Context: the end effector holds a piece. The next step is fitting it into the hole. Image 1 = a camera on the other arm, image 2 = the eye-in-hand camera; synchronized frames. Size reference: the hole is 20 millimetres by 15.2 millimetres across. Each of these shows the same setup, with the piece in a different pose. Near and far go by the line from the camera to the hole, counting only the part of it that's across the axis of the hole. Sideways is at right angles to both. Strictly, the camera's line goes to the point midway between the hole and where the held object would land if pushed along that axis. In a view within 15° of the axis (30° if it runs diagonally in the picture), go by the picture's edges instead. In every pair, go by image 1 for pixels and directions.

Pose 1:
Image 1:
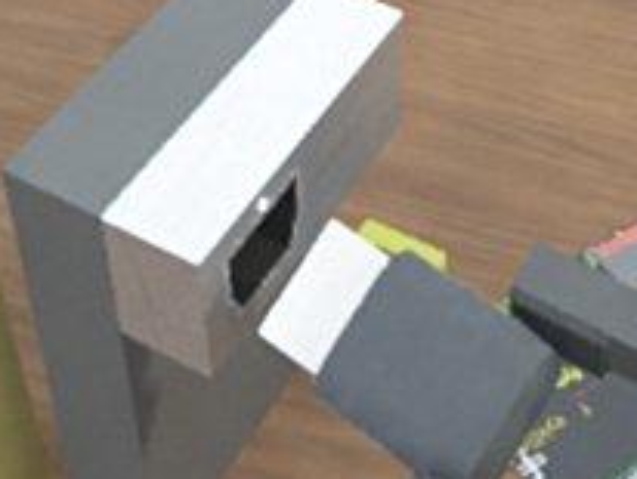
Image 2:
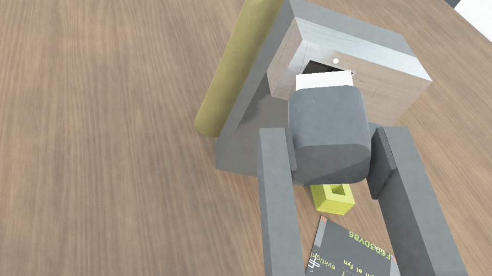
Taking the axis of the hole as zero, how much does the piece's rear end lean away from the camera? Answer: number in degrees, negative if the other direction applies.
-1

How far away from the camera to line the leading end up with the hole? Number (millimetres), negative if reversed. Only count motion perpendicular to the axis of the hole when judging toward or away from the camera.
6.6

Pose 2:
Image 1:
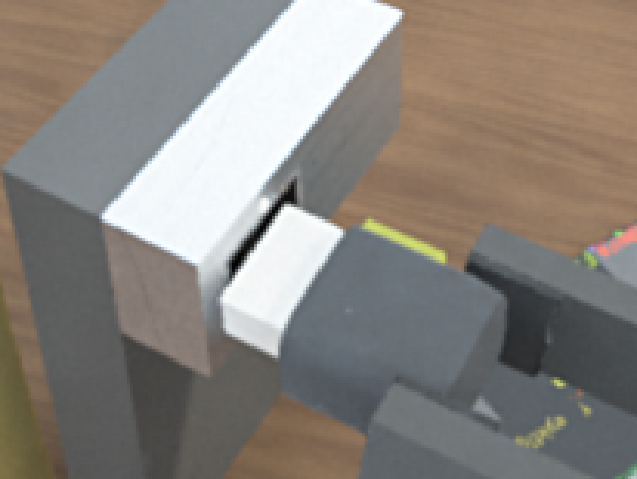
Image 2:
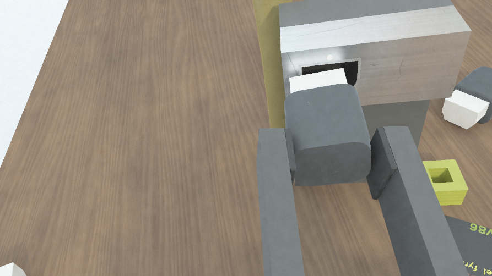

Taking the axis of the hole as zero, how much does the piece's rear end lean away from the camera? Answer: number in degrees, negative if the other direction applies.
2

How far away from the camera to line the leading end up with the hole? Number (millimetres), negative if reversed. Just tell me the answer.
0.9

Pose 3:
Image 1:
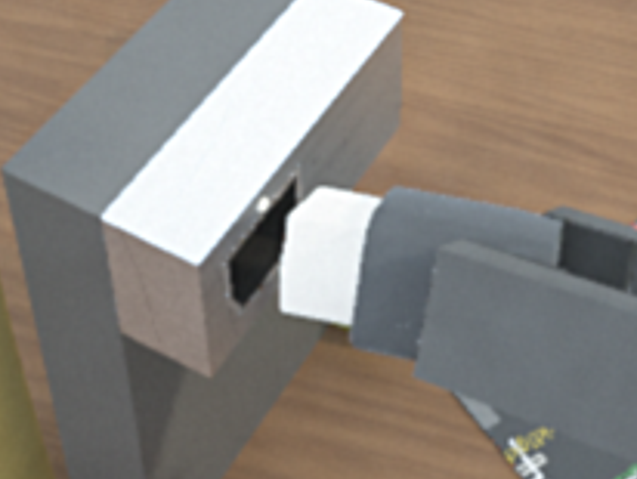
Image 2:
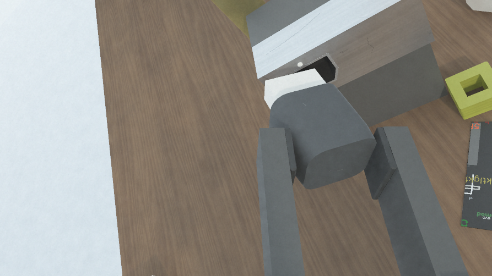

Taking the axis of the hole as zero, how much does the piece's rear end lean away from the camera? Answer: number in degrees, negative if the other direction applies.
9

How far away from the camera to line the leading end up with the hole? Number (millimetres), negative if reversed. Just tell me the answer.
14.1
